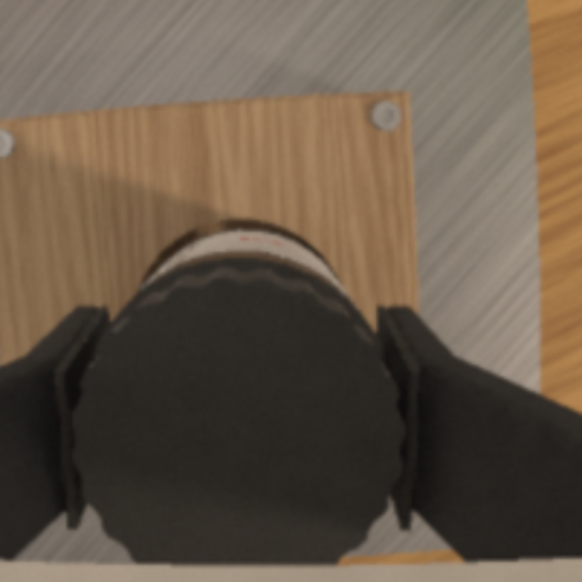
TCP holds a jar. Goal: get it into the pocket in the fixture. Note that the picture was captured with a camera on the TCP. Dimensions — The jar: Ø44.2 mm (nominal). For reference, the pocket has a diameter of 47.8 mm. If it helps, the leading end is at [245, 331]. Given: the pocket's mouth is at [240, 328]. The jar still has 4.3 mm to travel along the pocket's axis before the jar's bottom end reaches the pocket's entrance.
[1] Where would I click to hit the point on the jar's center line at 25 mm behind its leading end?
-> [243, 354]
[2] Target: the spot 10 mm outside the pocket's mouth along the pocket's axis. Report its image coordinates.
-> [239, 336]
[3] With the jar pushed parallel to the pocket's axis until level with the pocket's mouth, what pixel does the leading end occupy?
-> [245, 328]
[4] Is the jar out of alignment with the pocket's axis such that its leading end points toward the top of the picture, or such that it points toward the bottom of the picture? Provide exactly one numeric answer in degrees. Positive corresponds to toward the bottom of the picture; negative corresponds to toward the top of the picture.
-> 0.0
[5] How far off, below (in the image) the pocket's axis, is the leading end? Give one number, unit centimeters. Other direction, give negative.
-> 0.00
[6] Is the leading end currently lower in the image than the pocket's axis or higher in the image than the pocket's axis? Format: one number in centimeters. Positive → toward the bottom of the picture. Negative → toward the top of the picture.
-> 0.00
